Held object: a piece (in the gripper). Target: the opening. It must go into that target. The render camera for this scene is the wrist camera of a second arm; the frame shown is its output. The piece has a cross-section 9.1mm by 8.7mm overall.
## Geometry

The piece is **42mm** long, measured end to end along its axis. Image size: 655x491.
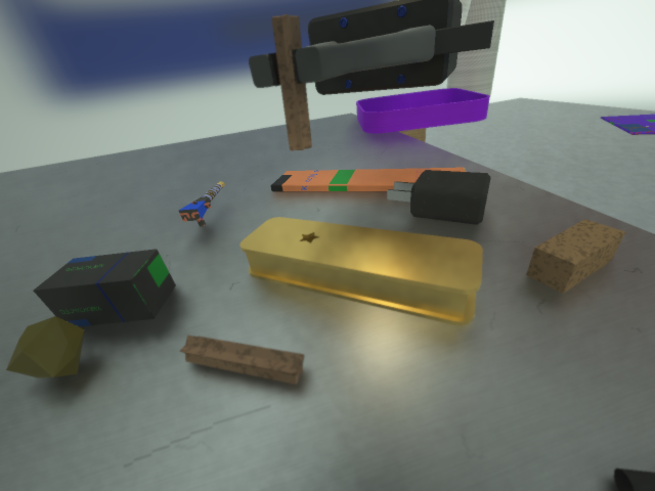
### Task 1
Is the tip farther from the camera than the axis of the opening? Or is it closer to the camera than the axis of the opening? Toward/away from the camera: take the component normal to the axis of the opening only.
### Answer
Farther
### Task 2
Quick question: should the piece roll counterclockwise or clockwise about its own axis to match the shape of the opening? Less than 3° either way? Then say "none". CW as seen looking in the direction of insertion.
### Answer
Clockwise
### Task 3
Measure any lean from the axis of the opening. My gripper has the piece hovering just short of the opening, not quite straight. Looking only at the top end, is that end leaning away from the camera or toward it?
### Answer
Away from the camera.
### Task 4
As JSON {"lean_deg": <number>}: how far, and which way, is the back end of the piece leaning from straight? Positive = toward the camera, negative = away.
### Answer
{"lean_deg": -4.1}
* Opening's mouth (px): (309, 237)
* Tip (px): (300, 149)
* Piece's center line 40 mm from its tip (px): (285, 24)
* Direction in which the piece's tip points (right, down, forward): [0.08, 0.88, 0.47]
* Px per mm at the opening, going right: 2.2
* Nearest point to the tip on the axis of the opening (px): (293, 153)
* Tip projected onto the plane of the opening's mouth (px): (314, 231)
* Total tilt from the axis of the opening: 5.0°
